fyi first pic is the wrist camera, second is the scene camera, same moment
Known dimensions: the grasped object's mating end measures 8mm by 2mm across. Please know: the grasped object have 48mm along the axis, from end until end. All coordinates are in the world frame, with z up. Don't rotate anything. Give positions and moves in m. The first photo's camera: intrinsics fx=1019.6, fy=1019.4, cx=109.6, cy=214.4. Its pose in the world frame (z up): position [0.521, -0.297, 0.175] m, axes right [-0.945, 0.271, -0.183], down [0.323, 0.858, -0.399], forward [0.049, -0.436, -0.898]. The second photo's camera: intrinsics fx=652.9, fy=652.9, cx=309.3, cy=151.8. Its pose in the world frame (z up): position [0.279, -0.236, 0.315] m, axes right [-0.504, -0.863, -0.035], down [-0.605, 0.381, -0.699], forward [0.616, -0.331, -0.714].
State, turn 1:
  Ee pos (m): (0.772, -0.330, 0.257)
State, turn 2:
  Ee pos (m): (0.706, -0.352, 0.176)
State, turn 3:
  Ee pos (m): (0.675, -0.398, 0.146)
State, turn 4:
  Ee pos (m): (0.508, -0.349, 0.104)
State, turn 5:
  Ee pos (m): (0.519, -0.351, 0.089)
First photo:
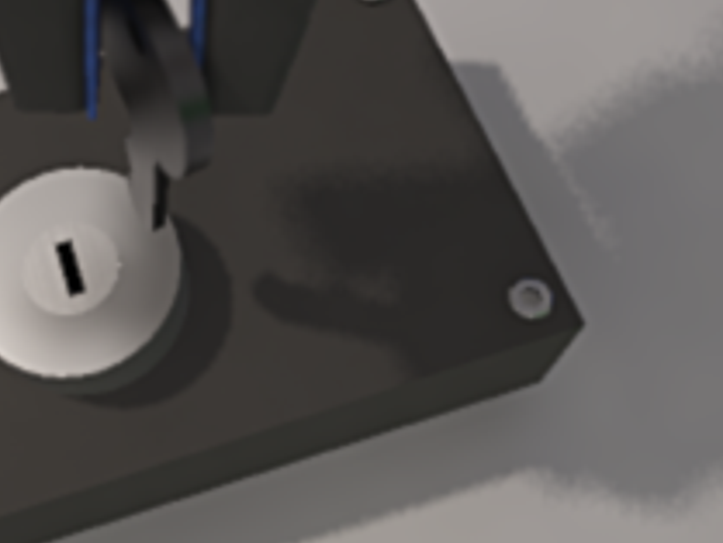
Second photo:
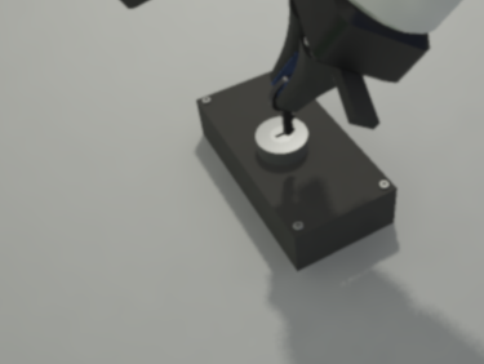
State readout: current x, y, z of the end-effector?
(0.519, -0.351, 0.089)
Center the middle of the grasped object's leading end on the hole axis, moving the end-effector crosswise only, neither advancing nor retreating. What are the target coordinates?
(0.532, -0.352, 0.089)
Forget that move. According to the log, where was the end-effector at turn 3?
(0.675, -0.398, 0.146)
